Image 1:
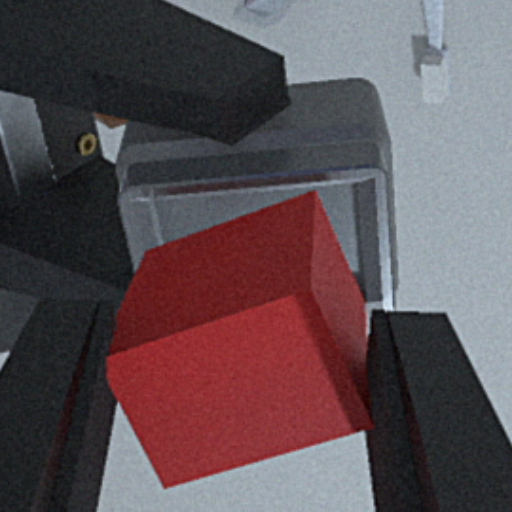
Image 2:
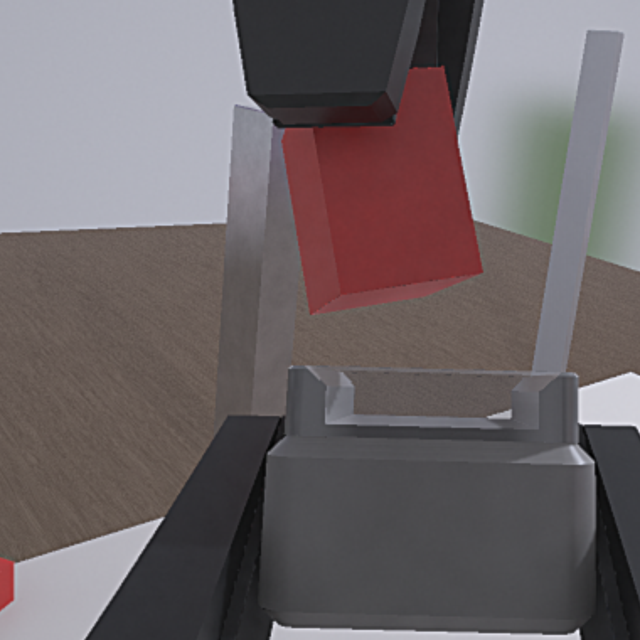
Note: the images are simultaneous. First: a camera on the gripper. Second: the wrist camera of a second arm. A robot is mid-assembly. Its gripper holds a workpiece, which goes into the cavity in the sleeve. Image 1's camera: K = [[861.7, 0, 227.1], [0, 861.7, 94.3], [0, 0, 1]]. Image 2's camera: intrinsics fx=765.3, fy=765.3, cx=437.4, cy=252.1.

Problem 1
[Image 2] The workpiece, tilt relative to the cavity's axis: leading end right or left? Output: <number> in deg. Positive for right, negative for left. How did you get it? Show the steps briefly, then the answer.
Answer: Leading end at (389, 295)
20 mm back along its center line: (361, 138)
If it were straight, that would be at (395, 139)
The difference has a component of 33.4 px left
At about 7.96 px/mm, that's 33.4 / 7.96 = 4.2 mm
Its rear end leans asin(4.2 / 20) = 12° that way, so its leading end points right
Answer: 12

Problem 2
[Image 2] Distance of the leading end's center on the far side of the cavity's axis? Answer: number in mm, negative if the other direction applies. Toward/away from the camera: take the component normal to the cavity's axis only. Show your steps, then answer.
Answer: Image 2: leading end at (389, 295), cavity at (433, 372)
Image 1: leading end at (254, 276), cavity at (261, 265)
Let g be the gap along the axis, d the offset away from image 2's camera, and s the offset to the right in image 2
s ≈ -5.7 mm
In image 2 it looks 9.1 mm out along the axis: 1.0 g - 0.02 d = 9.1
In image 1 it looks -0.9 mm across the axis (right is positive): 0.99 d + 0.14 s = -0.9
Solving: g = 9.1 mm, d = -0.1 mm
Answer: -0.1

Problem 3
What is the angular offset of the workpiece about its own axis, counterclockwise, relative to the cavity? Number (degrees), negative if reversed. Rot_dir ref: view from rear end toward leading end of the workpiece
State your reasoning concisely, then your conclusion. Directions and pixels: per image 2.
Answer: Across its leading end, its midline runs from (323, 306) to (450, 286)
Matched to the cavity, that would run from (323, 308) to (454, 284)
So it's rolled about 17° counterclockwise
Answer: 17

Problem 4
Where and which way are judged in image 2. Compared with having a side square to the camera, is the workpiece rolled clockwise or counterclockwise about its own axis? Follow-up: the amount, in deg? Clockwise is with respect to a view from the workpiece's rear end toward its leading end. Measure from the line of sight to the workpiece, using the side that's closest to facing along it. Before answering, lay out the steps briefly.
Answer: Across its leading end, its midline runs from (323, 306) to (450, 286)
Square to the camera, that would run from (323, 307) to (454, 284)
So it's rolled about 15° counterclockwise
Answer: 15 degrees counterclockwise

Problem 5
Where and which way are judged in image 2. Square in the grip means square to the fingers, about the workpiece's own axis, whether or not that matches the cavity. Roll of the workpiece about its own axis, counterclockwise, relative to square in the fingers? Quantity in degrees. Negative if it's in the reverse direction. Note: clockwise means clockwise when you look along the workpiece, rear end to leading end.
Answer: 25

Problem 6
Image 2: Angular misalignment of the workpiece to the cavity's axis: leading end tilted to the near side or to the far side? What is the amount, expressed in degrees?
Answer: 3 degrees to the far side

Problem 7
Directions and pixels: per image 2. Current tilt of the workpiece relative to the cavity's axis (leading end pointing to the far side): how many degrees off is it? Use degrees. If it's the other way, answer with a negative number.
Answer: 3
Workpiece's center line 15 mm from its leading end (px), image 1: (242, 342)
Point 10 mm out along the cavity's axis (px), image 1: (261, 315)
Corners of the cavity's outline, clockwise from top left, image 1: (146, 210), (360, 190), (370, 316), (172, 332)
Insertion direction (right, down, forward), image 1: [0.03, -0.47, 0.88]
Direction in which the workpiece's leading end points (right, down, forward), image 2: [0.18, 0.98, -0.12]
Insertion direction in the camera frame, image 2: [-0.03, 0.98, -0.17]
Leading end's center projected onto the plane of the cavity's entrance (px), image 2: (386, 371)
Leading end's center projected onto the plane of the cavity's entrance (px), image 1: (254, 232)

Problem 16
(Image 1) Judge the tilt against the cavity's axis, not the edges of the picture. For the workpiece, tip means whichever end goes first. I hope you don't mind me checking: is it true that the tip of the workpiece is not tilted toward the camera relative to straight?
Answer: Yes
